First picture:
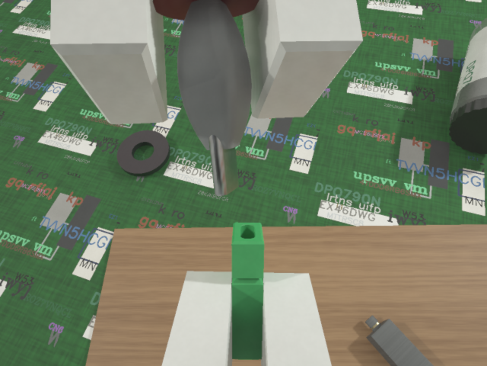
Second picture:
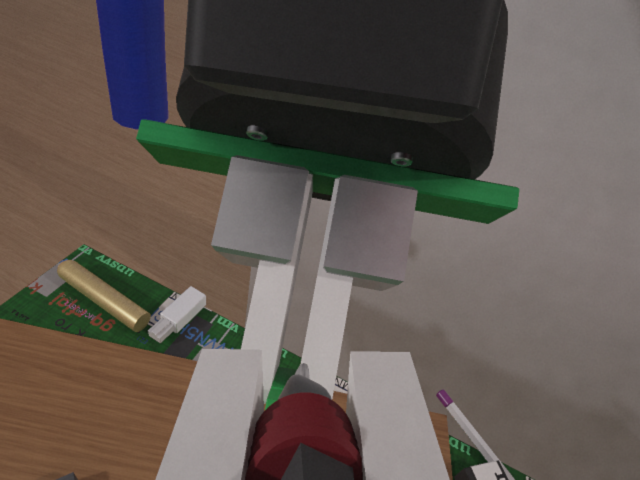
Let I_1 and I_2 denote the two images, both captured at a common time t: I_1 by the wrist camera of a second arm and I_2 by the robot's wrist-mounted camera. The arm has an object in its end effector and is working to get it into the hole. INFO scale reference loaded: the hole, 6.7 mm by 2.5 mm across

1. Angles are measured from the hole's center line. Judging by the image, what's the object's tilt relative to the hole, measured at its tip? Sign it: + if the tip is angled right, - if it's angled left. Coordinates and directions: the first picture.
5°
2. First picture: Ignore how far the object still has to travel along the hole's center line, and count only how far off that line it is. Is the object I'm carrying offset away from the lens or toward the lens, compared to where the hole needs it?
It's offset toward the lens.
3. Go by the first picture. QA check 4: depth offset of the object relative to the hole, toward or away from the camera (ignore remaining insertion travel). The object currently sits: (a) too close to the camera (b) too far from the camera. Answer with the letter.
a
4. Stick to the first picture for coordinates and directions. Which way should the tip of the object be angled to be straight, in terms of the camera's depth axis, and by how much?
Away from the camera, 2°
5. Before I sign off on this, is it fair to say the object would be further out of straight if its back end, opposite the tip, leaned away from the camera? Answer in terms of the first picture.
Yes
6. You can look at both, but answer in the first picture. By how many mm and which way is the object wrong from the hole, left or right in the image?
3.1 mm left
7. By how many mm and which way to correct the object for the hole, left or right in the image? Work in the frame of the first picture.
3.1 mm right
